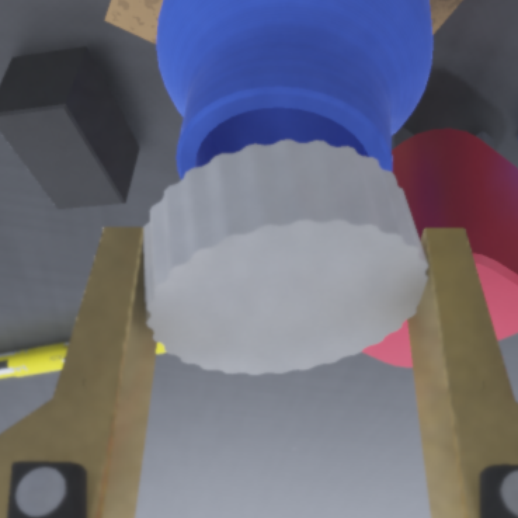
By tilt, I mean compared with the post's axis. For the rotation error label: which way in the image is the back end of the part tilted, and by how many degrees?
Right, 12°
